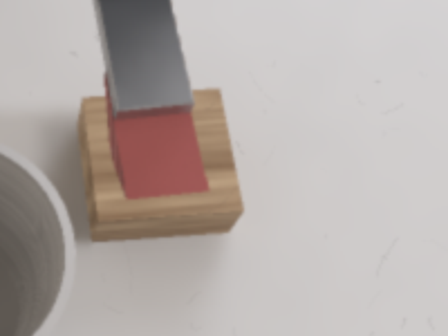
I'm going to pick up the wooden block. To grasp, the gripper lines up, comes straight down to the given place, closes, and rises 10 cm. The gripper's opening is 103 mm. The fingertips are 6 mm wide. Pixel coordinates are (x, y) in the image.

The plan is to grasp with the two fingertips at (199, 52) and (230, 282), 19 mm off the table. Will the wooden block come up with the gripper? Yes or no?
Yes
